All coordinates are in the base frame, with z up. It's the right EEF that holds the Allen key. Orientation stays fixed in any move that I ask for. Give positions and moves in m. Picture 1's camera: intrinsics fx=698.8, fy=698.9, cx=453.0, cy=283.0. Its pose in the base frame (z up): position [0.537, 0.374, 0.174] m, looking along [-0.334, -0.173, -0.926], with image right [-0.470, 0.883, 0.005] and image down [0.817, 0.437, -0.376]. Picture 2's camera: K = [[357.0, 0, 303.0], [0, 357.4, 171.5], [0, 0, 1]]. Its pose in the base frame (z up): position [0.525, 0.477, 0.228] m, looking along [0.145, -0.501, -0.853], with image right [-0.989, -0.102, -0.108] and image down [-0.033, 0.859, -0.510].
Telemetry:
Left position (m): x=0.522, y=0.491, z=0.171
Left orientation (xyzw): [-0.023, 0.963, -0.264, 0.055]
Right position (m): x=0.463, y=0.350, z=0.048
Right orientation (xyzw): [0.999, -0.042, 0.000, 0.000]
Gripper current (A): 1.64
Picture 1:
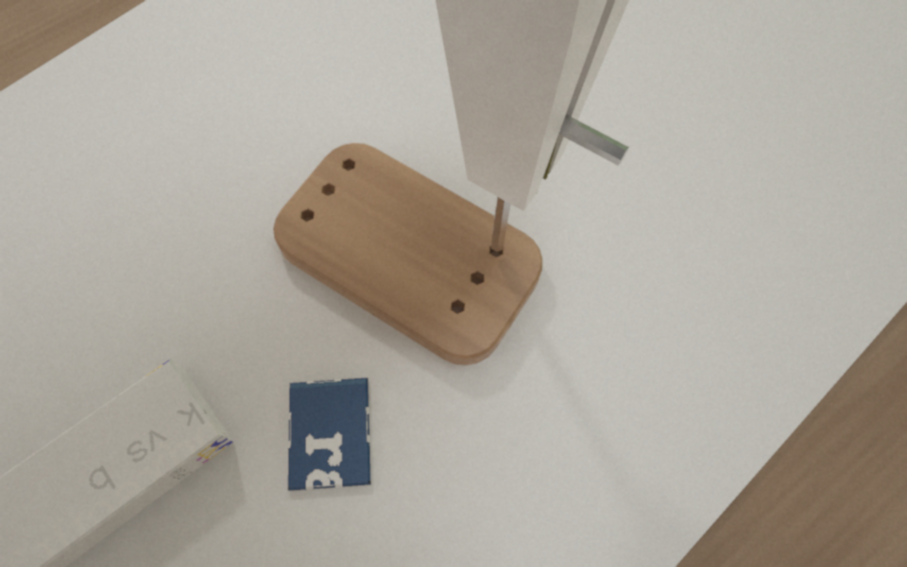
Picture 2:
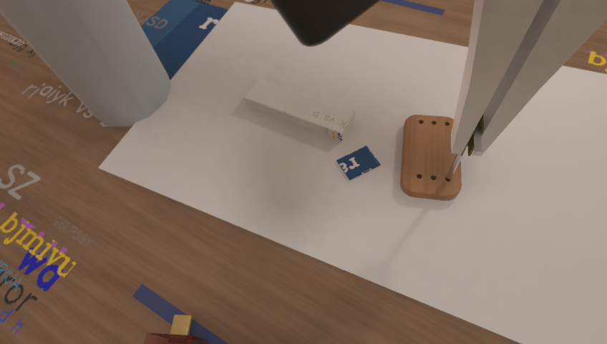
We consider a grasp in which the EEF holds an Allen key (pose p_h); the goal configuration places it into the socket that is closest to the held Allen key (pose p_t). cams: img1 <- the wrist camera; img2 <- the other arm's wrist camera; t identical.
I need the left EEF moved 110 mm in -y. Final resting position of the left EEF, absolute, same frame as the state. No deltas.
x=0.522, y=0.381, z=0.171
